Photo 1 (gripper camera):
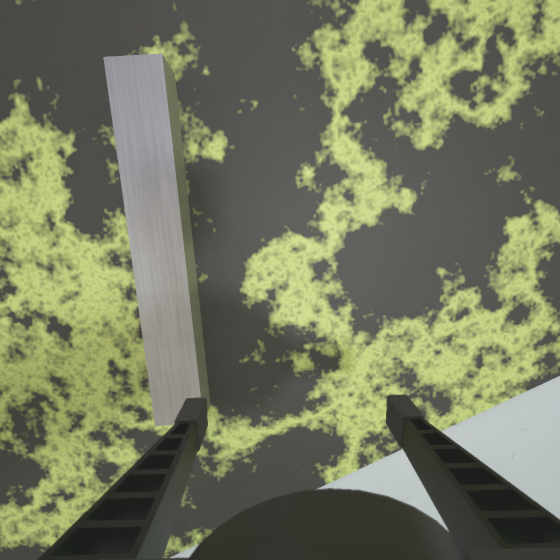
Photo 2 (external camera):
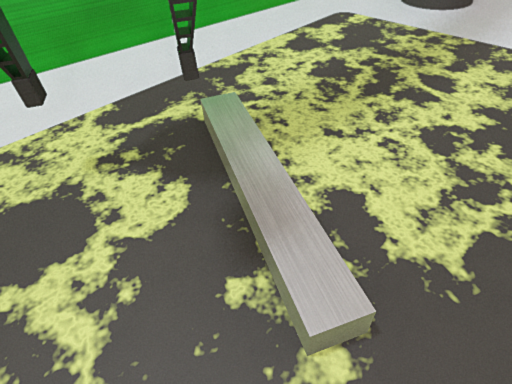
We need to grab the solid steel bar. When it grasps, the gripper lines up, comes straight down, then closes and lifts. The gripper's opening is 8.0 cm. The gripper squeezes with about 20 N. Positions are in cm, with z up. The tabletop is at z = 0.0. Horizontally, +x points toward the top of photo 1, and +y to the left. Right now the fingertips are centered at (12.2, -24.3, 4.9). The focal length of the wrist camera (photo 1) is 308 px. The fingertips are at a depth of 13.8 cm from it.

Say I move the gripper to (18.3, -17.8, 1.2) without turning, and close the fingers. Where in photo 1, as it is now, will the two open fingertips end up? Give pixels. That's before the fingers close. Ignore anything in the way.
(93, 267) and (245, 266)

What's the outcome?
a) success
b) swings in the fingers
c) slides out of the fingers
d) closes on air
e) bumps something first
a
